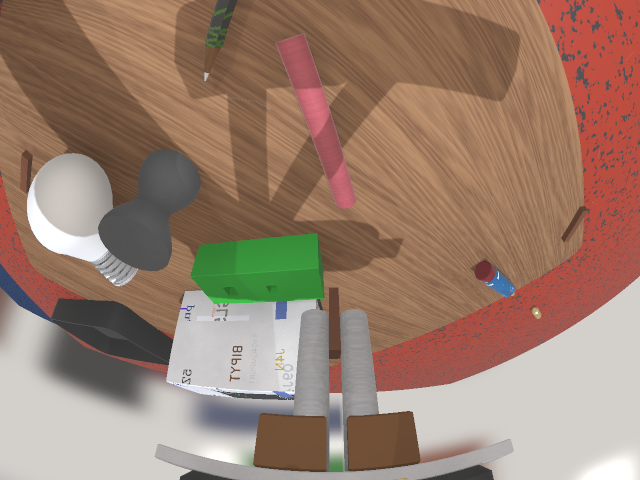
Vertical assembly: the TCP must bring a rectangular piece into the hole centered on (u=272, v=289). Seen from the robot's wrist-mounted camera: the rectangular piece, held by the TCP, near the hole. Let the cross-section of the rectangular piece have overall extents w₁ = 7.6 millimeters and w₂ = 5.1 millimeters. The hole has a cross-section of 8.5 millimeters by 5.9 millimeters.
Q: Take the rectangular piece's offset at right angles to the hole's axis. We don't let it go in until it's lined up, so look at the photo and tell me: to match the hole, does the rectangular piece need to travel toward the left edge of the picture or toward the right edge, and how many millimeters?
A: Toward the left edge, 34 mm
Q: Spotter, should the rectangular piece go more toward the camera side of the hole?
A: No
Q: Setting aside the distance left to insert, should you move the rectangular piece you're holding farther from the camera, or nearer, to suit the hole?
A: Farther
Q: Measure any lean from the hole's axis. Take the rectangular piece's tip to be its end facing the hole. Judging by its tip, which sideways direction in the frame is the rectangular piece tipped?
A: Right
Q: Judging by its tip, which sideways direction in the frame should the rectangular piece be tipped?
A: Left
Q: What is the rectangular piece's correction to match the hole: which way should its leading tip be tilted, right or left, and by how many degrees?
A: Left, 4 degrees
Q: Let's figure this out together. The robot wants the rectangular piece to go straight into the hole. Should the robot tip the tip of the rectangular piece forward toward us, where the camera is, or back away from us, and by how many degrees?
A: Forward toward us, 15 degrees.
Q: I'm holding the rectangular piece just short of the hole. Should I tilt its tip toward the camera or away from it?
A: Toward the camera.
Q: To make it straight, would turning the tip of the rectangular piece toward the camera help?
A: Yes
